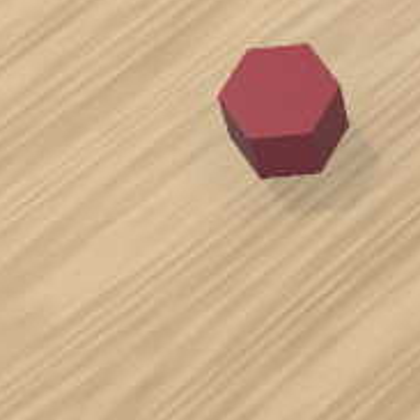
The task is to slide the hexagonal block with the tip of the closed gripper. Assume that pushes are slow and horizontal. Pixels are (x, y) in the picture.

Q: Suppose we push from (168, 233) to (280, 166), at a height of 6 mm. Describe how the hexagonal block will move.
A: It slides, and turns counterclockwise by about 30° (seen from above).
